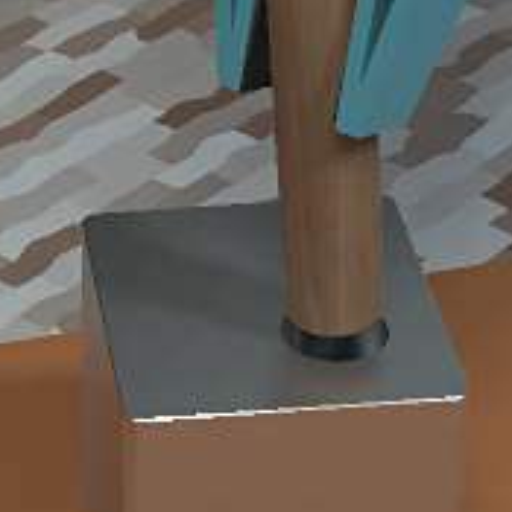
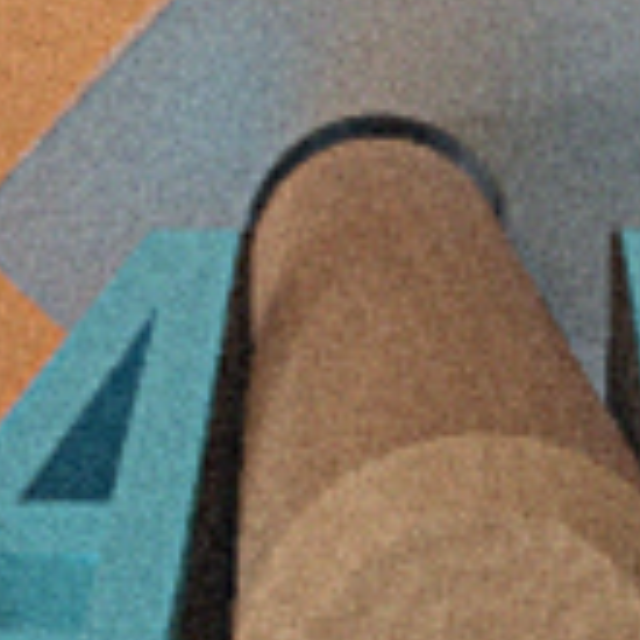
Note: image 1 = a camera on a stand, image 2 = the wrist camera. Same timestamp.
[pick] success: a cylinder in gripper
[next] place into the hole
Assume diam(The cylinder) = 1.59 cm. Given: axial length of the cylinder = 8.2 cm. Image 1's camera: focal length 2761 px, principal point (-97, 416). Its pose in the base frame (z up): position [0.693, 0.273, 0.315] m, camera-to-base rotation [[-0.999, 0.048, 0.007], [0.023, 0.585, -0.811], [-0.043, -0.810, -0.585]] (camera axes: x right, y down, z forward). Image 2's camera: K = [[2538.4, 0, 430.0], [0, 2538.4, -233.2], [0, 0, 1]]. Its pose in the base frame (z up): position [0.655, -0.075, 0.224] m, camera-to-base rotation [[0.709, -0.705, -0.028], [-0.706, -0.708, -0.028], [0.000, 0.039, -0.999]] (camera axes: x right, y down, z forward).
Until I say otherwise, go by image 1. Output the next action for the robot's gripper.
Tilt the cylinder's back end 5° right, pivoting on its tip. Then slide it straight in.
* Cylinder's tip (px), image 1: (335, 316)
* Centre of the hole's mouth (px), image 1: (334, 331)
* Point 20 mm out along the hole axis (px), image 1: (340, 227)
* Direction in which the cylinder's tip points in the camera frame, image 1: [0.13, 0.80, 0.58]
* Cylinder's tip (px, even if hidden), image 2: (376, 259)
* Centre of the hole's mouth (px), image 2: (378, 247)
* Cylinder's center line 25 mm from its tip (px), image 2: (395, 337)
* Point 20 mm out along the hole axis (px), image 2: (371, 327)
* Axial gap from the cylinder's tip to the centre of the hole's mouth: 2.9 mm
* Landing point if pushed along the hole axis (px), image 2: (377, 249)
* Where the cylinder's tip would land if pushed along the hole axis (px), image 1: (335, 330)
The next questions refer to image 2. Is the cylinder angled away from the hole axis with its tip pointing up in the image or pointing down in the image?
Down
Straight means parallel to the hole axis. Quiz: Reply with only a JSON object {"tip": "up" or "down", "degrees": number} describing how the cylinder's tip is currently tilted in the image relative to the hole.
{"tip": "down", "degrees": 4}
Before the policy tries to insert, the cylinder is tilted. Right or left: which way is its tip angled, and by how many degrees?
Left, 4 degrees
